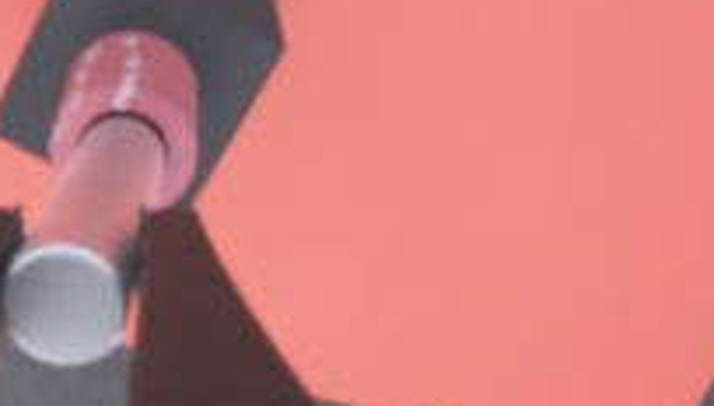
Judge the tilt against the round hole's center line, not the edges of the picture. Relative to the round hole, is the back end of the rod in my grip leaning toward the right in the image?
No
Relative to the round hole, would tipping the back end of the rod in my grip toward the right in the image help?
Yes
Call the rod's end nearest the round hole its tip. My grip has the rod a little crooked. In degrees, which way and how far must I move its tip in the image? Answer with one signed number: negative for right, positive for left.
3°
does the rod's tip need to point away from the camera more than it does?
no
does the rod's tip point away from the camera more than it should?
yes
